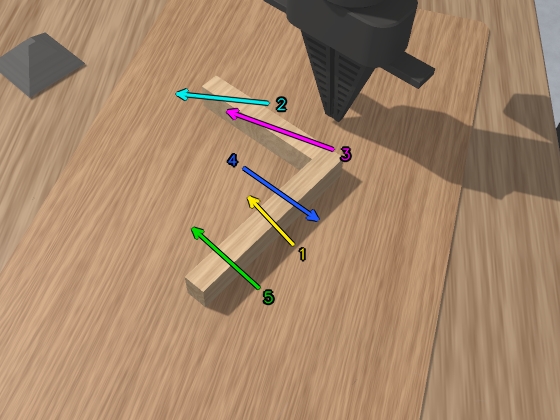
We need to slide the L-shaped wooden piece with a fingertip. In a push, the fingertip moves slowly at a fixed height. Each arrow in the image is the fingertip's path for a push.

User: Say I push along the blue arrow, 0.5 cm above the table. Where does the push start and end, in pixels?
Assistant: From [244, 168] to [316, 219]

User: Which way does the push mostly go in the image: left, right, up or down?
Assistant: right

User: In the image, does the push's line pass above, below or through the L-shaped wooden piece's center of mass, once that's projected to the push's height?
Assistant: Through it

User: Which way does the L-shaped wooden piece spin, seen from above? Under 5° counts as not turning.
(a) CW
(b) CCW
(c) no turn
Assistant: c
